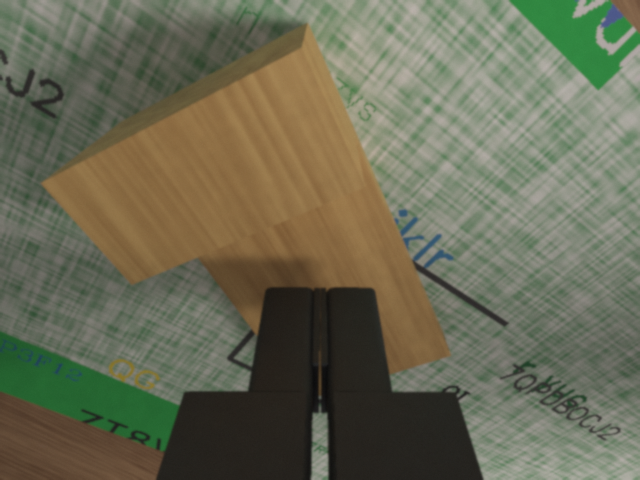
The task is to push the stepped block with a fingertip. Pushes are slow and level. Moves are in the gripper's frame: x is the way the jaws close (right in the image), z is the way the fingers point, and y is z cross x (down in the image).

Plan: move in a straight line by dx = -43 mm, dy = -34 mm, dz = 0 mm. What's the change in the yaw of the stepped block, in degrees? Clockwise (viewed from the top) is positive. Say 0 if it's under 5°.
22

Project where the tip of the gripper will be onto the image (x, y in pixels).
(117, 188)

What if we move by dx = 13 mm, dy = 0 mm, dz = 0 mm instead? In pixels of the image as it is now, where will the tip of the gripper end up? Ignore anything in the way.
(371, 310)

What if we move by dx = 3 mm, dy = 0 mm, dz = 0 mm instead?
(331, 310)
